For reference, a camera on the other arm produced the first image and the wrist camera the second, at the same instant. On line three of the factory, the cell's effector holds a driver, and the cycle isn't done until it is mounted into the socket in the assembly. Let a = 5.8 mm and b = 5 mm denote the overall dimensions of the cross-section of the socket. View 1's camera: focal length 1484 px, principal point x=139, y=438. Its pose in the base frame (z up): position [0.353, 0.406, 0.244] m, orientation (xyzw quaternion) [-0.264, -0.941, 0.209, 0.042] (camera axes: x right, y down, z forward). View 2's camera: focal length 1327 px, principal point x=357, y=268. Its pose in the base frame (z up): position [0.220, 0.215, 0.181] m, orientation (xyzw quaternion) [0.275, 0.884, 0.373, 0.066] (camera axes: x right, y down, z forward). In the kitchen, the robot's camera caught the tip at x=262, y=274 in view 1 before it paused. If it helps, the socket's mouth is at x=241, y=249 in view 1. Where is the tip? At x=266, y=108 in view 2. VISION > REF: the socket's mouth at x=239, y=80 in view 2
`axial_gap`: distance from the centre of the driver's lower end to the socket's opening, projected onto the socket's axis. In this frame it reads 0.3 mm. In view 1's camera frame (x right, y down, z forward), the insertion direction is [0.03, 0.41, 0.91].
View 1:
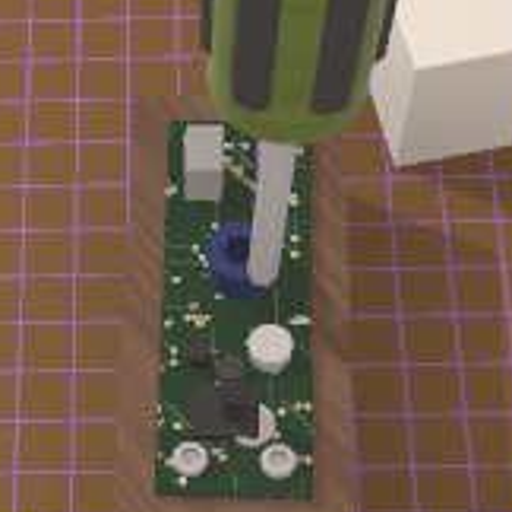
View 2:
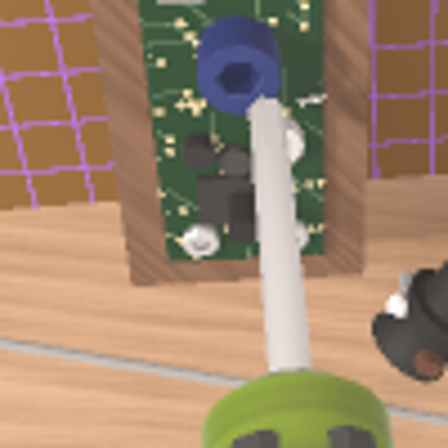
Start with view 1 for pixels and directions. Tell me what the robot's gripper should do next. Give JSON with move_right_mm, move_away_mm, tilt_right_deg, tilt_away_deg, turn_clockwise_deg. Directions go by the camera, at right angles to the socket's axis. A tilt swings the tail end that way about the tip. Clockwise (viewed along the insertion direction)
{"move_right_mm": -3.7, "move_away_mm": 4.4, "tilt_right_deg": -1, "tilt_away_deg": 3, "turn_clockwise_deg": -10}

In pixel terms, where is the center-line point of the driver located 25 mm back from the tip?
x=273, y=192

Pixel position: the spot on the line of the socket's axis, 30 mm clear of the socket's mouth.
x=247, y=138

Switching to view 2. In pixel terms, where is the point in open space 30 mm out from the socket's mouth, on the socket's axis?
x=245, y=233

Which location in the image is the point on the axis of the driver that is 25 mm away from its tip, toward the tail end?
x=278, y=241

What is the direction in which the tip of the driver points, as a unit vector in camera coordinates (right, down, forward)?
[-0.10, -0.73, 0.67]

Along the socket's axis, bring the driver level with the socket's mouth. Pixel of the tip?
x=266, y=107

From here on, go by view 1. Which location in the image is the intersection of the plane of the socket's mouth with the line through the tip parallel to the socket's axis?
x=262, y=274
